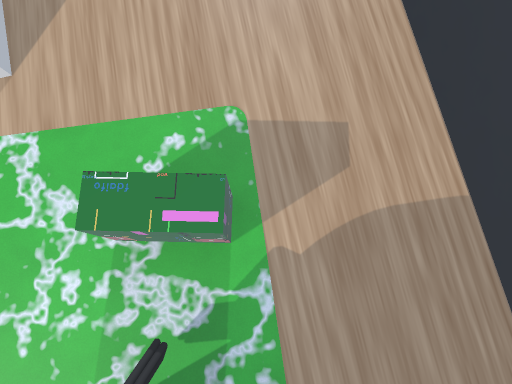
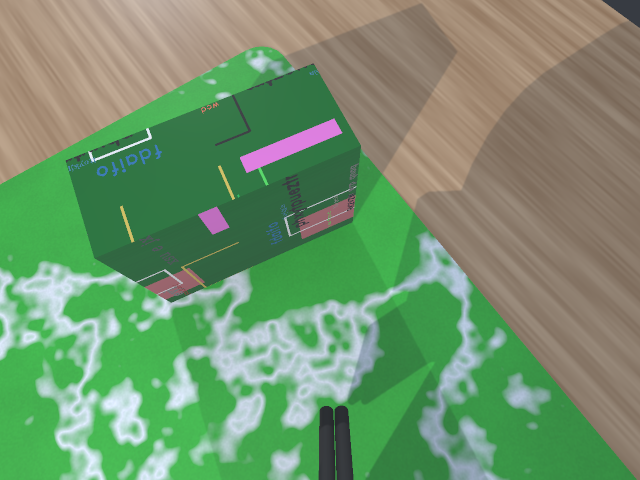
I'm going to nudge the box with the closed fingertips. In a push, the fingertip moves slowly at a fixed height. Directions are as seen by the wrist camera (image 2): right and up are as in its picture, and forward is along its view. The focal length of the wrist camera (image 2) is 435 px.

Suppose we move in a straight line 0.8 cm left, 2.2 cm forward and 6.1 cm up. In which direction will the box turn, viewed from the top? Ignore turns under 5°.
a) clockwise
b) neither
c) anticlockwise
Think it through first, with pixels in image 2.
The push goes from (334, 425) to (304, 191).
In image 2, it goes mostly up.
The center of mass is at (234, 196). Projected to the push's height, it's at (242, 213).
The push's line passes right of the center of mass.
Pushing up, right of the center of mass, turns it counterclockwise.
Answer: c

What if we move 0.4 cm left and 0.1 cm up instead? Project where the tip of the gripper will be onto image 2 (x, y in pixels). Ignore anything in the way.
(320, 420)

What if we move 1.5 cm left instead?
(273, 425)
